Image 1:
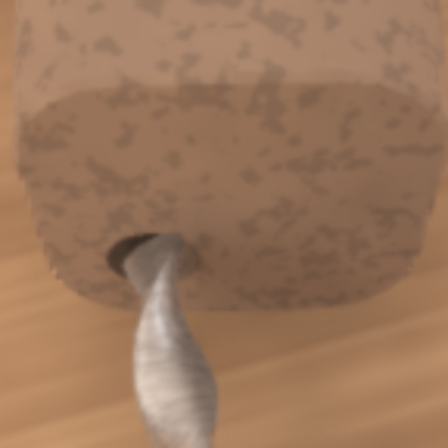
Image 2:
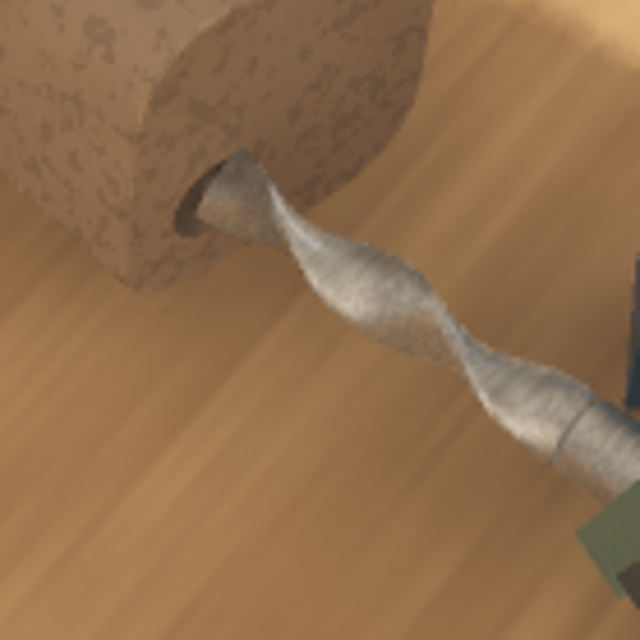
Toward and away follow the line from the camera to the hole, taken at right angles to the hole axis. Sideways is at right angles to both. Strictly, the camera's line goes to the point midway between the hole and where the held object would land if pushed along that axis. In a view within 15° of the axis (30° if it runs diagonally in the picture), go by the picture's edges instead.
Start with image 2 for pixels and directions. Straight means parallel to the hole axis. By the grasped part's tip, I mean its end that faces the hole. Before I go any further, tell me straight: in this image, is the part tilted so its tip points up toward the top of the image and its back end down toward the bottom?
No

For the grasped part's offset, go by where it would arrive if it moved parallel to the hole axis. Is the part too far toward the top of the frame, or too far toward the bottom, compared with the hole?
Too far toward the top

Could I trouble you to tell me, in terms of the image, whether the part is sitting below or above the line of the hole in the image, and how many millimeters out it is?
Above, 2 mm

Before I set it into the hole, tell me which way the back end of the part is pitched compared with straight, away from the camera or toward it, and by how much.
Away from the camera by 6°

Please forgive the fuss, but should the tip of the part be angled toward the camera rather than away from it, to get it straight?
No

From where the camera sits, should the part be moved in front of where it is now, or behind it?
behind
